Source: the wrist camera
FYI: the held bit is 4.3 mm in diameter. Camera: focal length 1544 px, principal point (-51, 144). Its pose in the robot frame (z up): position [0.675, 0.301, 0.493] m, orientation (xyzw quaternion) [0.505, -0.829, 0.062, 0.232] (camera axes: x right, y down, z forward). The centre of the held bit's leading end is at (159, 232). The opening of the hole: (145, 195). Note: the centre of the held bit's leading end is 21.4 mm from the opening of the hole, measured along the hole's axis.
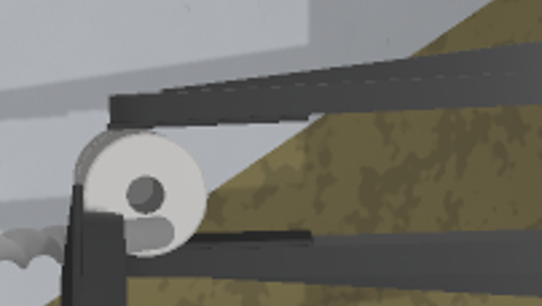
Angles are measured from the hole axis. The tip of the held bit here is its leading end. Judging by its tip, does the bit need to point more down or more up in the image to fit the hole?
up
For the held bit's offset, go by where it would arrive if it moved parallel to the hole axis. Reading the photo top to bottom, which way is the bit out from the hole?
Toward the bottom
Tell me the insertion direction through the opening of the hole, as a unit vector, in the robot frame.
[-0.29, -0.38, -0.88]
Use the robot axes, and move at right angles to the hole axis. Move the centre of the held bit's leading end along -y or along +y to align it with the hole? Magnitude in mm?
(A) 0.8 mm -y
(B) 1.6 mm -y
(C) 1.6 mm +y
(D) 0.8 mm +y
B
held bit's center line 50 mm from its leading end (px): (15, 249)
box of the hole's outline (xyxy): [126, 176, 164, 214]
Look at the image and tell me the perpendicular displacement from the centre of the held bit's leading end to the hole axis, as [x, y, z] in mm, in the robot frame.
[2.7, -1.6, -0.2]
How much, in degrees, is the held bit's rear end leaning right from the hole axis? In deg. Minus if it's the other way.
-23
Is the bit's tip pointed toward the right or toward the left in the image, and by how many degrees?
Toward the right, 23°
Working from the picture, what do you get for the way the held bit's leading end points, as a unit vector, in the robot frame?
[-0.47, -0.64, -0.61]
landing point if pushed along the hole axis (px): (143, 216)
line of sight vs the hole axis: 7°
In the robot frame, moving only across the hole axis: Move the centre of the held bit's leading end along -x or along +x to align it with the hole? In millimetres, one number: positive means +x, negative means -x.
2.7
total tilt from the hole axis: 23°
